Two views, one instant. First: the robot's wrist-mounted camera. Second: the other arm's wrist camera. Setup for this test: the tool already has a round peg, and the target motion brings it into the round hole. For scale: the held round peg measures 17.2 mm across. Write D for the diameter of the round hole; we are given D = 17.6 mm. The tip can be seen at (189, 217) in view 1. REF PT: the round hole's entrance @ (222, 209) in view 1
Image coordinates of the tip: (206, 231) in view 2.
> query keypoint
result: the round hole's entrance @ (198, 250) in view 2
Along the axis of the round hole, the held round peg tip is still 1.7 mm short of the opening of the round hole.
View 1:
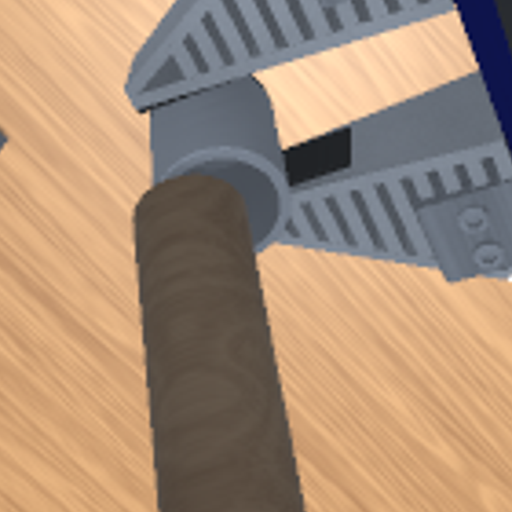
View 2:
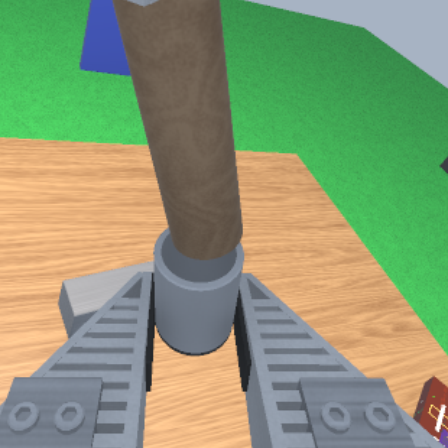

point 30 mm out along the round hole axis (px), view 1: (236, 338)
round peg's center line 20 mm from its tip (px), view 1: (204, 318)
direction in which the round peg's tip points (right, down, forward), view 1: [-0.12, -0.71, 0.69]
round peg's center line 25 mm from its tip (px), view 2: (192, 147)
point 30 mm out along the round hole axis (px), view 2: (206, 147)
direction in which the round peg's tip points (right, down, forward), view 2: [0.15, 0.79, 0.59]
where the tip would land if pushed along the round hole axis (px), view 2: (206, 236)
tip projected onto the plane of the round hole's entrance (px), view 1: (189, 211)

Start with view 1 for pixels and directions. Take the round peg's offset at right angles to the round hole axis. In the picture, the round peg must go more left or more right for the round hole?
More right

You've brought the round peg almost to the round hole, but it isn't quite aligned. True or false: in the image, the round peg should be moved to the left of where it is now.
False

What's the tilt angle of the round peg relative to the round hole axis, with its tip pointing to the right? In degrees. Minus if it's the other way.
-3

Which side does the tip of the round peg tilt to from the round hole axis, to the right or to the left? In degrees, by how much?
3 degrees left

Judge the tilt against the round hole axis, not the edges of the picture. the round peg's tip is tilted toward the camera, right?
yes

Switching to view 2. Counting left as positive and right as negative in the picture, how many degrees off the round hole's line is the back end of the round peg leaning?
10°

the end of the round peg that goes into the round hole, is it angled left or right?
right
